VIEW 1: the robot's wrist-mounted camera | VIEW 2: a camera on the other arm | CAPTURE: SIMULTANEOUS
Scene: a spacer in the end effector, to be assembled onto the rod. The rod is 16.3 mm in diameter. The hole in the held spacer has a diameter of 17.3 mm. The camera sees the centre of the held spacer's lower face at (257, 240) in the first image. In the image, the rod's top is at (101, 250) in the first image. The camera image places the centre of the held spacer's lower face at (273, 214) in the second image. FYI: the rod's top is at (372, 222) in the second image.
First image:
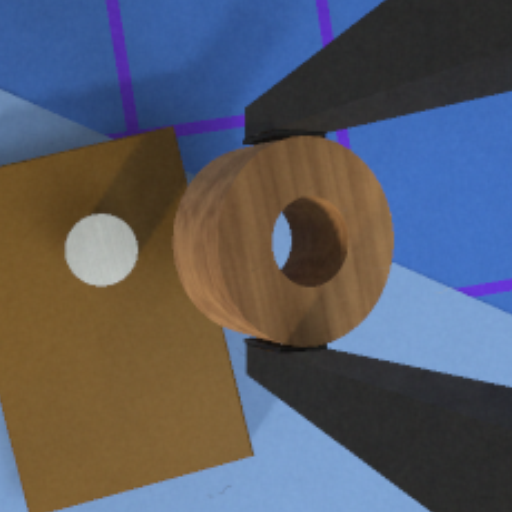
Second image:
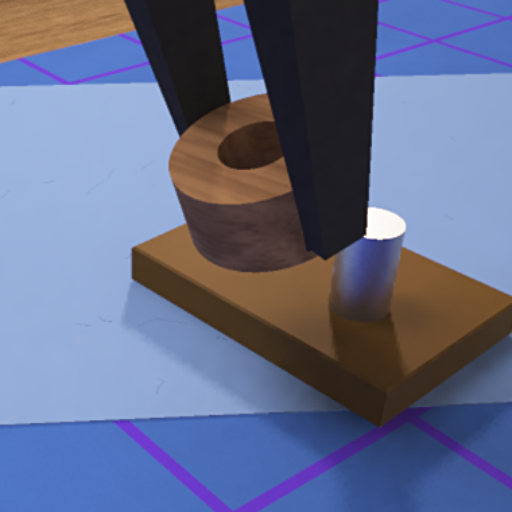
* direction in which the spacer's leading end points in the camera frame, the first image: [-0.44, -0.02, 0.90]
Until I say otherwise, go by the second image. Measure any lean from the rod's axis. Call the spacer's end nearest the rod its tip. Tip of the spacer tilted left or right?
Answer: Right
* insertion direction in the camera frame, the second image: [0.00, 0.82, 0.57]
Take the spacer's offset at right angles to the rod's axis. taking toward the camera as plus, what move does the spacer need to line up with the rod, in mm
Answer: -23.9 mm
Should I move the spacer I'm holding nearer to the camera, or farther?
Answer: I should move it farther.
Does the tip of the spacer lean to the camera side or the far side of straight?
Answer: It leans to the far side, by 13°.
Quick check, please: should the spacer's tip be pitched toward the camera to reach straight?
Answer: Yes
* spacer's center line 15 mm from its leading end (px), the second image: (260, 163)
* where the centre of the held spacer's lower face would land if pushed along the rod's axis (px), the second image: (269, 257)
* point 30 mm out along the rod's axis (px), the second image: (392, 112)
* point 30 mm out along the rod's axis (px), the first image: (94, 252)
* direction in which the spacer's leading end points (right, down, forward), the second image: [0.31, 0.69, 0.66]
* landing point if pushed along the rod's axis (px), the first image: (248, 240)
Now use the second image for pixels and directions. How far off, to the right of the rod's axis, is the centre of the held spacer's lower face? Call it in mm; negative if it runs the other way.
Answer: -23.7
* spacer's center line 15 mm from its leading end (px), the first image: (296, 241)
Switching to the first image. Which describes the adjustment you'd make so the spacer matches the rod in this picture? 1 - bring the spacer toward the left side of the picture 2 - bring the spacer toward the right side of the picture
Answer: 1
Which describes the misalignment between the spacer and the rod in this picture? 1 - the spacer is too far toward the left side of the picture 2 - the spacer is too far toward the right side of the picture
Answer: 2
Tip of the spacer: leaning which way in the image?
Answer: Left
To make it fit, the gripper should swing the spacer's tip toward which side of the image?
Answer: Right
